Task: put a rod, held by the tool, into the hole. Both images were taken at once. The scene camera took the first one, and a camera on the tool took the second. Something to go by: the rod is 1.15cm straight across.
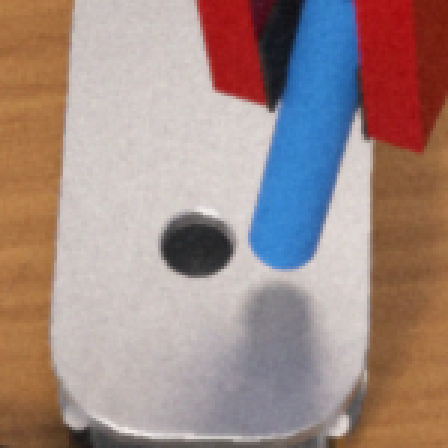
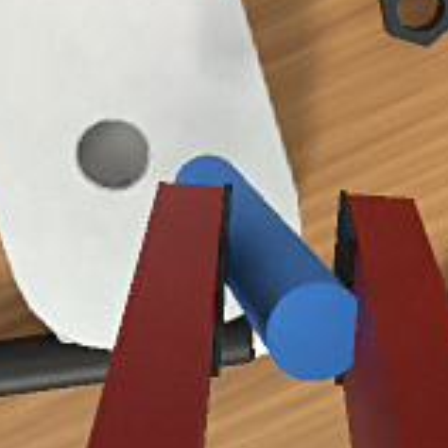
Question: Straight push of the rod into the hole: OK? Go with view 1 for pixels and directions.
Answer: No. Tilt the rod's tail end 7° to the left, pivoting on its leading end. Move the rod 14.1 mm to the left and 7.7 mm away from the viewer. Then slide it straight in.
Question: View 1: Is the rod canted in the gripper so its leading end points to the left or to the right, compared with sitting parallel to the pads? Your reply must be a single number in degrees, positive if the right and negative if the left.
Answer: -11
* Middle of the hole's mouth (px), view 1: [197, 242]
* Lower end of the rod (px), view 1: [283, 238]
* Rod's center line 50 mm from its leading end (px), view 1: [327, 75]
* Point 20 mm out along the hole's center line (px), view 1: [194, 183]
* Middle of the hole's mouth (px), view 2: [112, 155]
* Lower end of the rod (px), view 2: [207, 189]
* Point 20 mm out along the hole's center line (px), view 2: [109, 183]
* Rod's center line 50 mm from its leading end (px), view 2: [267, 267]
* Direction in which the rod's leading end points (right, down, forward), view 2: [-0.18, -0.24, 0.95]
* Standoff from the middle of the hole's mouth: 15.0 mm
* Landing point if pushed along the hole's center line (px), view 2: [204, 167]
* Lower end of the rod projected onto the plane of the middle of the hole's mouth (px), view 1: [283, 281]
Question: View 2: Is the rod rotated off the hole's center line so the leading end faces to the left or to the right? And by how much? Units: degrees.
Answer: Left, 7°
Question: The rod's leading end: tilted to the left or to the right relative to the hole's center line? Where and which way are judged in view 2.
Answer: Left
